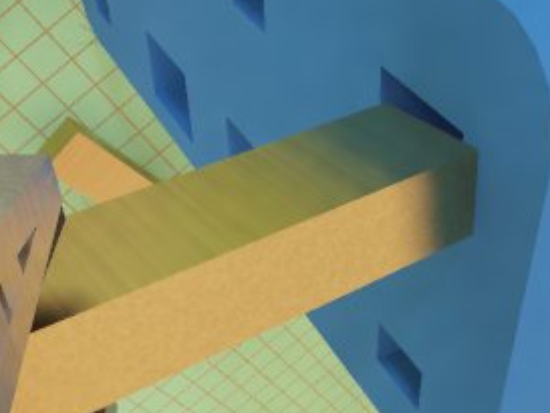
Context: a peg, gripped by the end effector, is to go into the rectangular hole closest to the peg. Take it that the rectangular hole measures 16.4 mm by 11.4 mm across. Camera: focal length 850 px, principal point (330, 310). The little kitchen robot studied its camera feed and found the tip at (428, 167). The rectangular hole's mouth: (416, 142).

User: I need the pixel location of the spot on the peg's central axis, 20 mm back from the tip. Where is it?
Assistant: (274, 229)
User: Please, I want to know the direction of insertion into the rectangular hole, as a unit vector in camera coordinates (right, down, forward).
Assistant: [0.88, -0.33, 0.35]
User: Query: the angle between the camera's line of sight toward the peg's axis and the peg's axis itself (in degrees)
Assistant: 55
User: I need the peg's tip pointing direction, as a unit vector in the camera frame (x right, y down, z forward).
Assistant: [0.81, -0.39, 0.43]
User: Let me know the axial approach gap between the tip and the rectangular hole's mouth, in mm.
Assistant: 1
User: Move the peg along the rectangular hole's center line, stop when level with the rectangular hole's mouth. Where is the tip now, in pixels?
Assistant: (437, 164)
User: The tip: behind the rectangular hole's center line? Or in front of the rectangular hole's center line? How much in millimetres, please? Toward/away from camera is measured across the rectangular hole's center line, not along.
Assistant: 3 mm in front
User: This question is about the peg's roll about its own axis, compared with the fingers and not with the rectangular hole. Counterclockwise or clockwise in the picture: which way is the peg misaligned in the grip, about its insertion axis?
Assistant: counterclockwise
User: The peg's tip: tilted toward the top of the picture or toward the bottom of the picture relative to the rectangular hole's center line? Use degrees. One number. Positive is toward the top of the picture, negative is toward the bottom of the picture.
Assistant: 3
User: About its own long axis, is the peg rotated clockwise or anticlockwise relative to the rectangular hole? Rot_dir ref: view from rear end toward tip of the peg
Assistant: anticlockwise
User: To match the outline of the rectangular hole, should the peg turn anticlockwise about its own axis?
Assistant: no
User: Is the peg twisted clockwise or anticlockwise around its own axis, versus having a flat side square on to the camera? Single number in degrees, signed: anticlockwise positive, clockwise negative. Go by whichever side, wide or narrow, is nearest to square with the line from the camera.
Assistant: -36
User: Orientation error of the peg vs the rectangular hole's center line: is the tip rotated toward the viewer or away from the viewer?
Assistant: away
